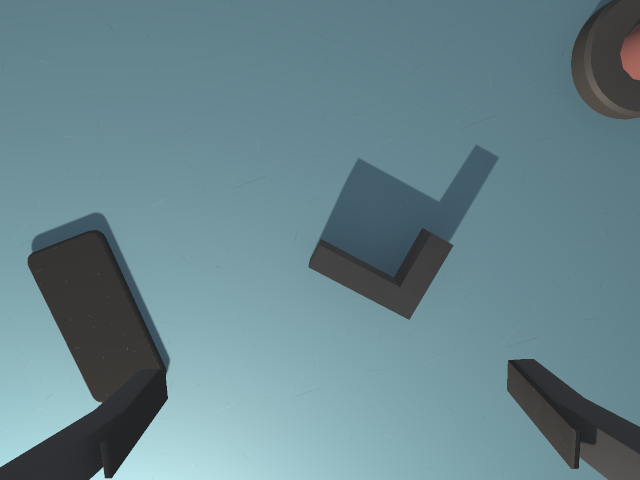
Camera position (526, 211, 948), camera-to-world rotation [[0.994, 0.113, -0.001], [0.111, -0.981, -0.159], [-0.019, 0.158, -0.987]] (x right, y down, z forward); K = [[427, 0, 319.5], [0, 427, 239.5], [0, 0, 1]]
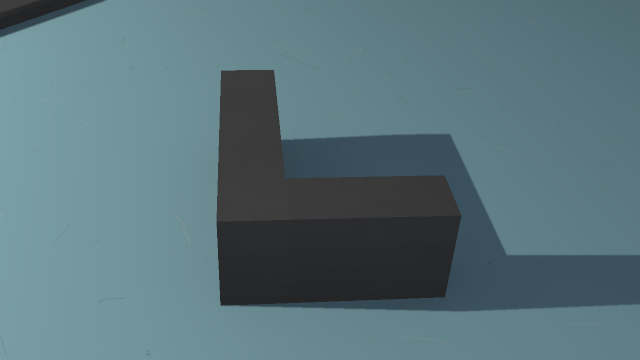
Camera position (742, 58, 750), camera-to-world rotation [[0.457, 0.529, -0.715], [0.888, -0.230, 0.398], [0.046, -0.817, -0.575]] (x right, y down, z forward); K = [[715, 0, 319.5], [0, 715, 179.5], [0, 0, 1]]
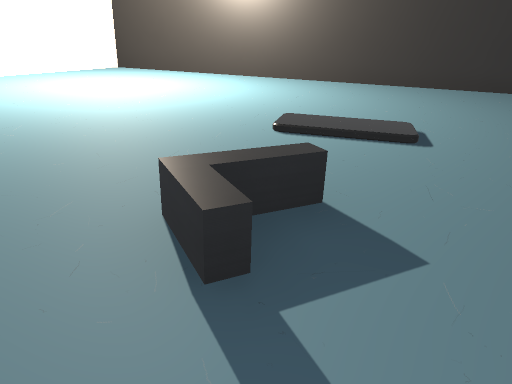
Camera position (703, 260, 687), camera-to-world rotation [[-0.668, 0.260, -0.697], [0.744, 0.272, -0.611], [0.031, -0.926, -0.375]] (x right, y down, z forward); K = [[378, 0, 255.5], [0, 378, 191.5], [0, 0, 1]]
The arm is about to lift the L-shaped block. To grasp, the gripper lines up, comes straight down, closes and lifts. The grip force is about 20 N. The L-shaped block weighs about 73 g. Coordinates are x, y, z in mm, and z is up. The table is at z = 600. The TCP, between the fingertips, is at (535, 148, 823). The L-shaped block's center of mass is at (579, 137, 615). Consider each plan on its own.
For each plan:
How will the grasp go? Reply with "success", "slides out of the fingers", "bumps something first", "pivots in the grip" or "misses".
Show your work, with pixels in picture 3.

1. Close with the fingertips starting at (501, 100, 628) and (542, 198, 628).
Open fingertips: (276, 132) and (386, 183)
Their height above the table: 28 mm
Way in: clear.
The fingers overlap it by 3 mm from their tips.
Width at the pads: 18 mm
Once gripped, the pads press on it head-on.
Weight: about 73 g
Center of mass: (235, 192), 56 mm horizontally from the middle of where it's gripped
The pads can hold that.
Answer: success

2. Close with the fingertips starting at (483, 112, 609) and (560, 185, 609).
Open fingertips: (303, 156) and (336, 223)
Their height above the table: 9 mm
Way in: clear.
The fingers overlap it by 22 mm from their tips.
They meet a corner or a slope.
That's too steep for friction to hold.
Answer: slides out of the fingers

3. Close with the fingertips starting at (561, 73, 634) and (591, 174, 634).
Open fingertips: (181, 127) and (279, 181)
Their height above the table: 34 mm
Way in: clear.
Between the pads: nothing. They close 4 mm short of it.
Answer: misses

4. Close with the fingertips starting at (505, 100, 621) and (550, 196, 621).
Open fingertips: (272, 142) and (372, 200)
Their height above the table: 21 mm
Way in: clear.
The fingers overlap it by 10 mm from their tips.
Width at the pads: 19 mm
Once gripped, the pads press on it head-on.
Weight: about 73 g
Center of mass: (235, 192), 54 mm horizontally from the middle of where it's gripped
The pads can hold that.
Answer: success

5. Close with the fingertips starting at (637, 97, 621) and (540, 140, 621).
Open fingertips: (80, 191) and (288, 167)
Their height above the table: 21 mm
Way in: a finger hits the L-shaped block at (287, 148).
Answer: bumps something first

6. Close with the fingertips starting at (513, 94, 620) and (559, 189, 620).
Open fingertips: (257, 144) and (349, 204)
Their height above the table: 20 mm
Way in: clear.
The fingers overlap it by 11 mm from their tips.
Width at the pads: 19 mm
Once gripped, the pads press on it head-on.
Weight: about 73 g
Center of mass: (235, 192), 43 mm horizontally from the middle of where it's gripped
The pads can hold that.
Answer: success

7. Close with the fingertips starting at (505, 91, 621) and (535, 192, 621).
Open fingertips: (262, 139) and (379, 188)
Their height above the table: 21 mm
Way in: clear.
The fingers overlap it by 10 mm from their tips.
Width at the pads: 18 mm
Once gripped, the pads press on it head-on.
Weight: about 73 g
Center of mass: (235, 192), 56 mm horizontally from the middle of where it's gripped
The pads can hold that.
Answer: success

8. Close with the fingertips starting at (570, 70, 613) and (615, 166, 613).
Open fingertips: (168, 162) and (220, 243)
Their height above the table: 13 mm
Way in: a finger hits the L-shaped block at (233, 202).
Answer: bumps something first
